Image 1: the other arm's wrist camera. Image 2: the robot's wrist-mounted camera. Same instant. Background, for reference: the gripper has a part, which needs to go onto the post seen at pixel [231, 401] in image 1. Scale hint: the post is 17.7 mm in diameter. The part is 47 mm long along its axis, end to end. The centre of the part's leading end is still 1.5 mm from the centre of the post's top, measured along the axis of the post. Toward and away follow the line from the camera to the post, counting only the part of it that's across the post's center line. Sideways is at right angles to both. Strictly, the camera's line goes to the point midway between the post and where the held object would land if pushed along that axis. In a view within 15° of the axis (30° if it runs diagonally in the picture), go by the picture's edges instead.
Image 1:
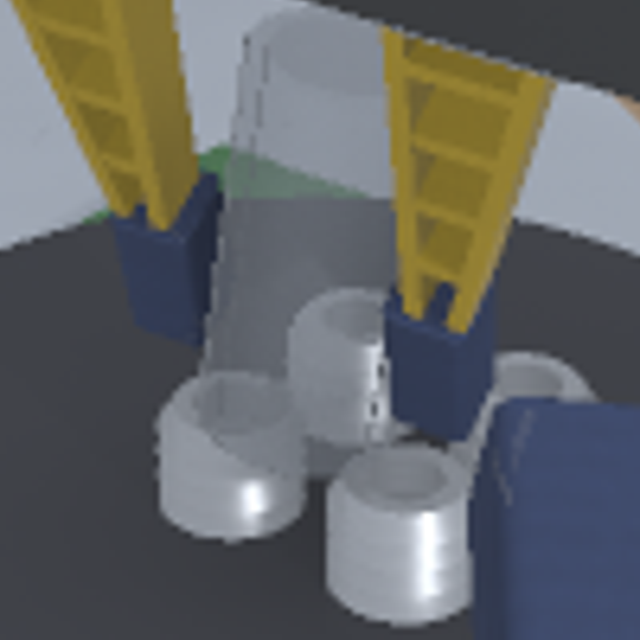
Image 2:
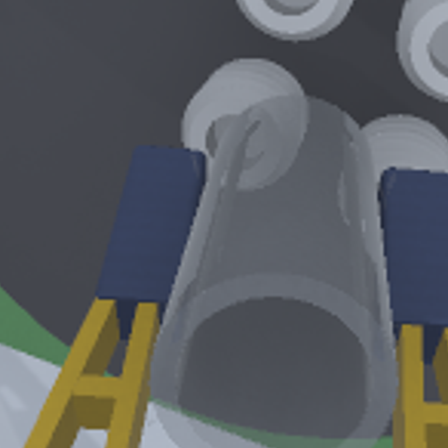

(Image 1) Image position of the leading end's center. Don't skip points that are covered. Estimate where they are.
[295, 418]

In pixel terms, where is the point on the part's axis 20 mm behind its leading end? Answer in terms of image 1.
[317, 271]

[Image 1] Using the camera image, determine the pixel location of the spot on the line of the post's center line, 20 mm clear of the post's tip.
[231, 252]

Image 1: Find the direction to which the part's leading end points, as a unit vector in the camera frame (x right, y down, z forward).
[-0.11, 0.88, 0.45]

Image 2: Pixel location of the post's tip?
[235, 142]

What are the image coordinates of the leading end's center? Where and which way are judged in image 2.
[294, 169]

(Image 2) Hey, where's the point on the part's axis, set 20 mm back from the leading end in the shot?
[287, 238]

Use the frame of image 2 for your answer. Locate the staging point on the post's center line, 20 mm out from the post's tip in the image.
[198, 204]

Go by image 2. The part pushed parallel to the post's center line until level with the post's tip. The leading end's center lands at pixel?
[295, 165]

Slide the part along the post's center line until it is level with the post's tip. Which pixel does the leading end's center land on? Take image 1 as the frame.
[295, 429]

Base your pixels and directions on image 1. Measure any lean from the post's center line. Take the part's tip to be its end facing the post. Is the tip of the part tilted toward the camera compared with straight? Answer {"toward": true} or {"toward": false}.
{"toward": false}

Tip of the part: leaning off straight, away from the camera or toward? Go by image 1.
Away

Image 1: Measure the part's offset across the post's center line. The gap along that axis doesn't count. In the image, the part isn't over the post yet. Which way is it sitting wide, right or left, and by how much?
Right, 7.4 mm

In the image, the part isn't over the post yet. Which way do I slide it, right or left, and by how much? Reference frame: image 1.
Left, 7.4 mm

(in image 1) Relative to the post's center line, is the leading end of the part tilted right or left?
Left

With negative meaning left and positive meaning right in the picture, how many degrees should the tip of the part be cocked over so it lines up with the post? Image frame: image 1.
7°

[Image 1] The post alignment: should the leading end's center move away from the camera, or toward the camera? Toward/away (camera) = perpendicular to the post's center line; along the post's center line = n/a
Away

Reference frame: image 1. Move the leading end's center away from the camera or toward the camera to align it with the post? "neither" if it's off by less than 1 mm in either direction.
Away
